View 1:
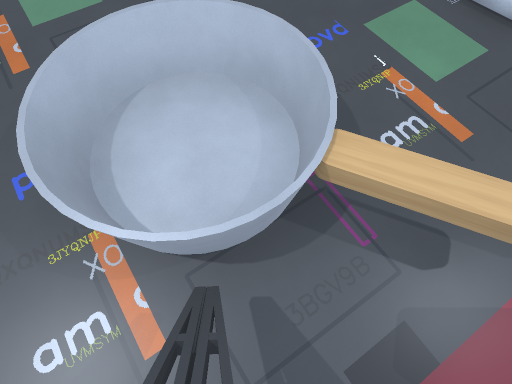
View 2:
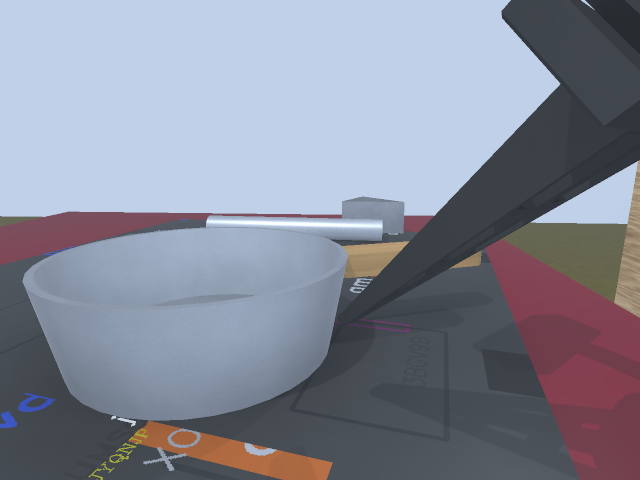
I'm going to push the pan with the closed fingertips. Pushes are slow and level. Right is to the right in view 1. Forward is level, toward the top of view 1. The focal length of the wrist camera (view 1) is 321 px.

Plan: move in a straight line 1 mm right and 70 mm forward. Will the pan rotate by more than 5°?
Yes

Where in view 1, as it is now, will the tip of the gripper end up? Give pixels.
(219, 146)
